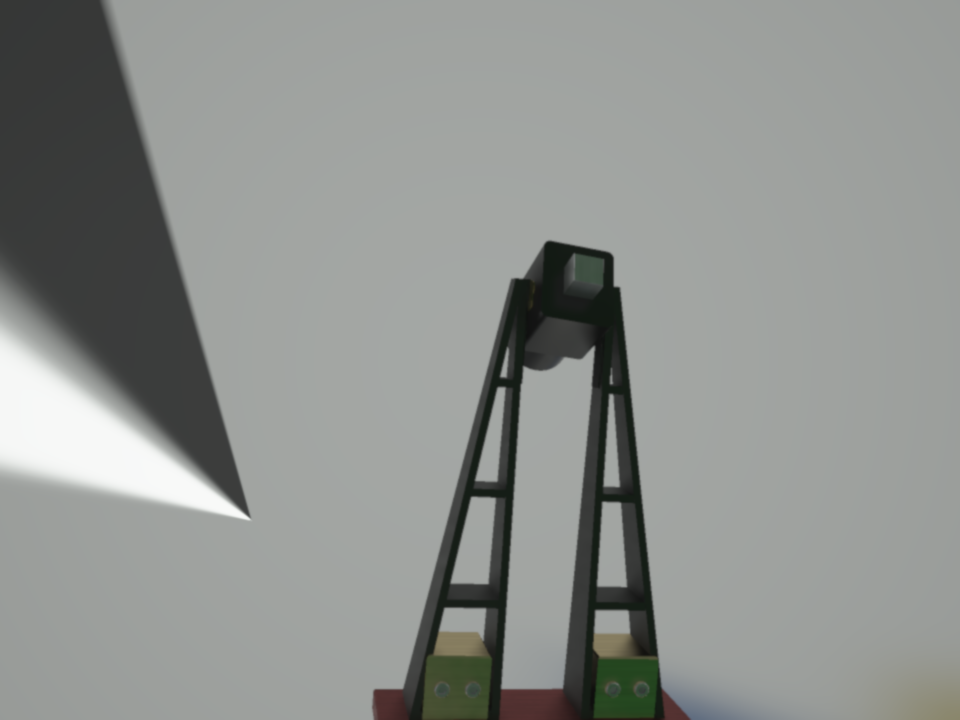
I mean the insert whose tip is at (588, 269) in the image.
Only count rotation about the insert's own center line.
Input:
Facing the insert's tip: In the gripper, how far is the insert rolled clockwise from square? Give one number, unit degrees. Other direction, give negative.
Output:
5
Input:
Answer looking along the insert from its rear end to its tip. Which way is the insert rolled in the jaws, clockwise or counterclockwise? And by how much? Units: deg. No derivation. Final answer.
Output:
counterclockwise, 5°
